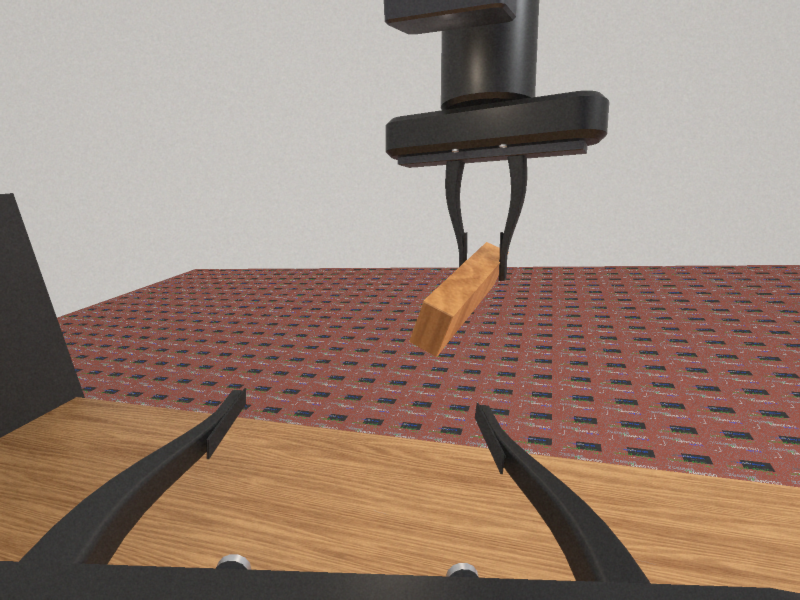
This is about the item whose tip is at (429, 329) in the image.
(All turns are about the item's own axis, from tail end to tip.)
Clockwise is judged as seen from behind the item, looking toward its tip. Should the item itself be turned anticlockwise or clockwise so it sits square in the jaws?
Clockwise
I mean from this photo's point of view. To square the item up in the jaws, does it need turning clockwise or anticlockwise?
Anticlockwise
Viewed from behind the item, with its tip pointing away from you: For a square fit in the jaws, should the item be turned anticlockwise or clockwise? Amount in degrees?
25° clockwise
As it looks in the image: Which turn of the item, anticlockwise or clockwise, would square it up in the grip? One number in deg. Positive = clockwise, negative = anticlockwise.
-25
